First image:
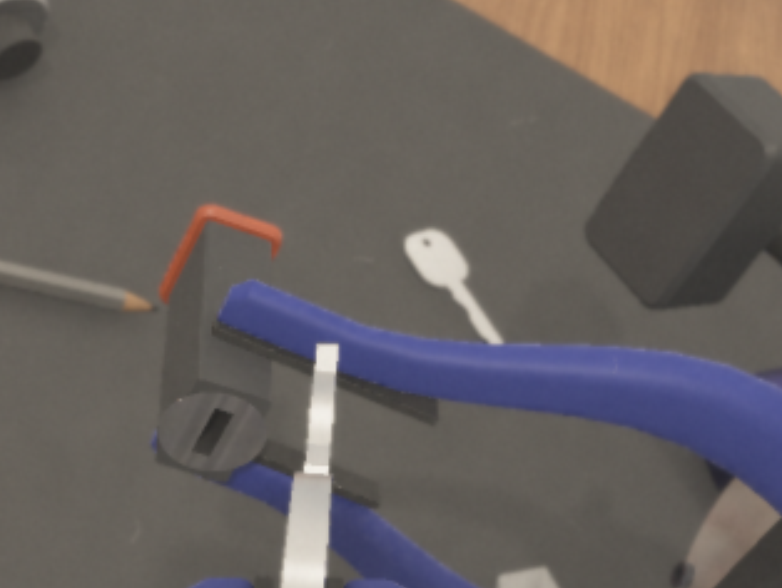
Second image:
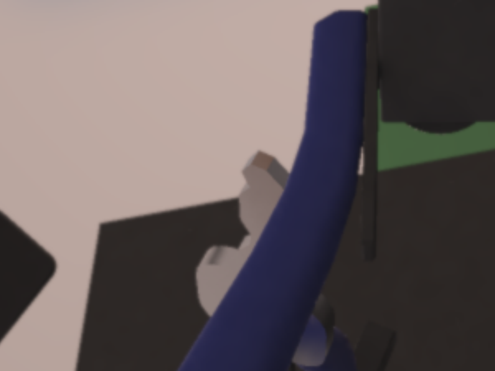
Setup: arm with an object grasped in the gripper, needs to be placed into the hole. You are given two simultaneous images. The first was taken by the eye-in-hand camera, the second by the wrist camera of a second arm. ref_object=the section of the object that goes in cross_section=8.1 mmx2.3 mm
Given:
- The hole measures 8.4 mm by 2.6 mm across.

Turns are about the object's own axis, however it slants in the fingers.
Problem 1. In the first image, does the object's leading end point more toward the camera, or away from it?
Away
